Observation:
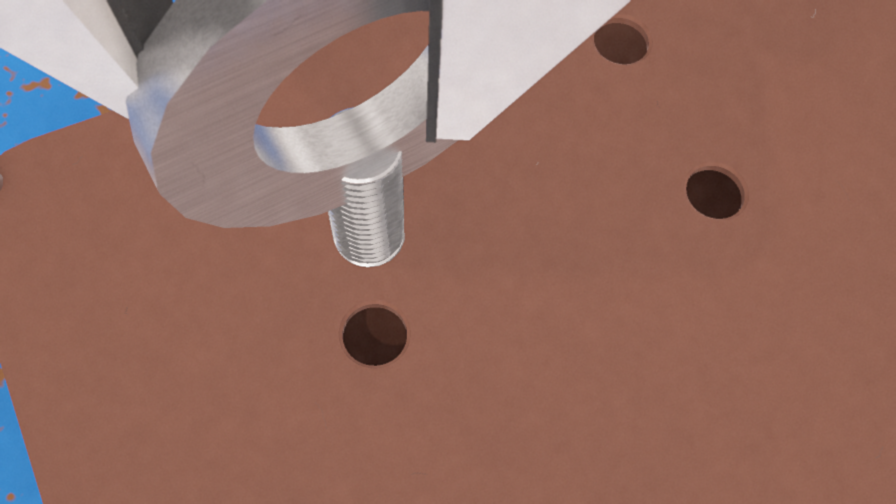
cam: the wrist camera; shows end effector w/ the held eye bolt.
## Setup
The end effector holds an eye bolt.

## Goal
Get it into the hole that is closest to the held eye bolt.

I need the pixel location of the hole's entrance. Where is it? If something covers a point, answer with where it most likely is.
(374, 333)

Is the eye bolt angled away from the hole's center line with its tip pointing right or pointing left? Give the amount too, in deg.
1.5° right

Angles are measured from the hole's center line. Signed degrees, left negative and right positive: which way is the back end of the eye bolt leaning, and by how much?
-1.5°

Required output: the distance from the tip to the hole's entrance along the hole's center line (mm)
28.9

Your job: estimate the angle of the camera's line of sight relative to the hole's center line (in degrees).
18.0

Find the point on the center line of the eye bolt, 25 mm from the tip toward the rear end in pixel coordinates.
(360, 150)

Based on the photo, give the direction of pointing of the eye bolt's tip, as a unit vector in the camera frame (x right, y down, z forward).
[-0.04, 0.37, 0.93]

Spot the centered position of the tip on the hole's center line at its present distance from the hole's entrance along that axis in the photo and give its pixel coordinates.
(373, 267)

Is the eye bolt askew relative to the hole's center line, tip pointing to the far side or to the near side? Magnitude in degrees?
1.1° to the far side

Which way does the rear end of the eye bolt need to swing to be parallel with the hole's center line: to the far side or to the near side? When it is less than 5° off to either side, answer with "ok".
ok

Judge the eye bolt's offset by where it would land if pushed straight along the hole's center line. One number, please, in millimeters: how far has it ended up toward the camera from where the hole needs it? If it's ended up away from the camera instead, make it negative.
-4.8 mm

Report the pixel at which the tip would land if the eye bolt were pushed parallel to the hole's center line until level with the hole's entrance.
(371, 305)

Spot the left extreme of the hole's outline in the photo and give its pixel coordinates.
(342, 334)

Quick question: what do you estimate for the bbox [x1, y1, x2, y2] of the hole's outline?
[342, 302, 407, 364]

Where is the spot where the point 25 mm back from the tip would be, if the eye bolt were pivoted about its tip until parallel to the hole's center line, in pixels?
(365, 146)

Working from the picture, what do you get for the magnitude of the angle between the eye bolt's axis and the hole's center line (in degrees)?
1.9
